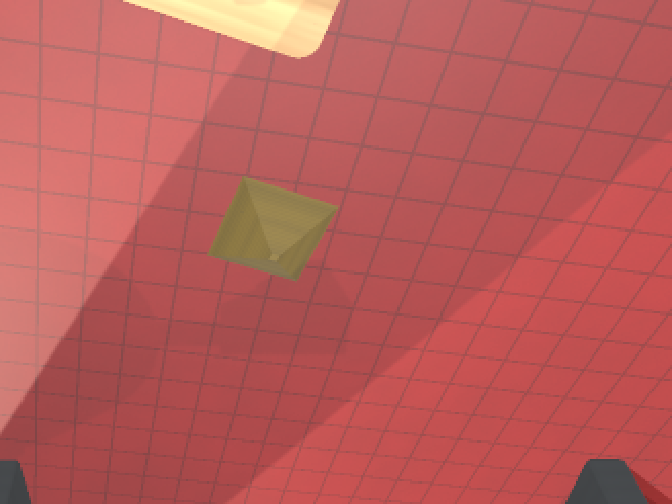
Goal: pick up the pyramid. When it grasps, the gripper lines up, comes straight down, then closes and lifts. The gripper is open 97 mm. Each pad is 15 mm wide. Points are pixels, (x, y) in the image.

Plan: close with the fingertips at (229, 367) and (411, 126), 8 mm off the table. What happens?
It slips out of the fingers as they lift.
